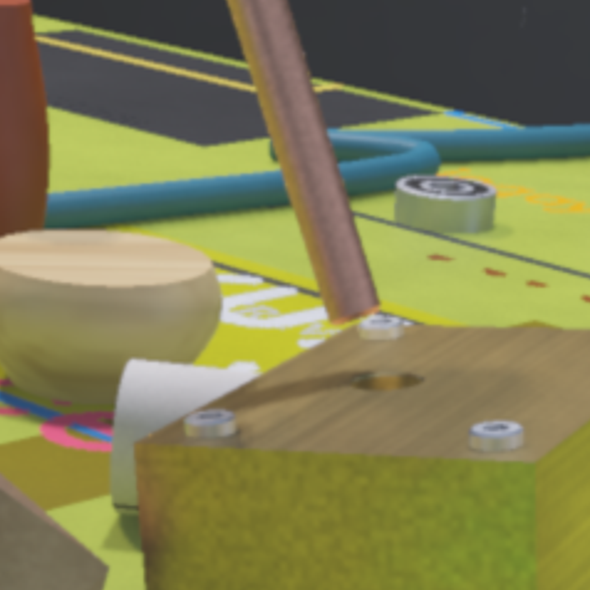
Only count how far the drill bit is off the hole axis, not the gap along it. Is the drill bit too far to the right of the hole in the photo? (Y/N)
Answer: N

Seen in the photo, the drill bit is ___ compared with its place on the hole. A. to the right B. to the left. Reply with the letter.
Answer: B

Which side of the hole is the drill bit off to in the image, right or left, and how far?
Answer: Left, 3 mm

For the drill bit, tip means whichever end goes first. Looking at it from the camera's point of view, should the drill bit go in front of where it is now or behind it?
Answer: front

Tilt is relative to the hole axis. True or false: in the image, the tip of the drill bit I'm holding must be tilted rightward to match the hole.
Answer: False

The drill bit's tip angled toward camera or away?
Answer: toward
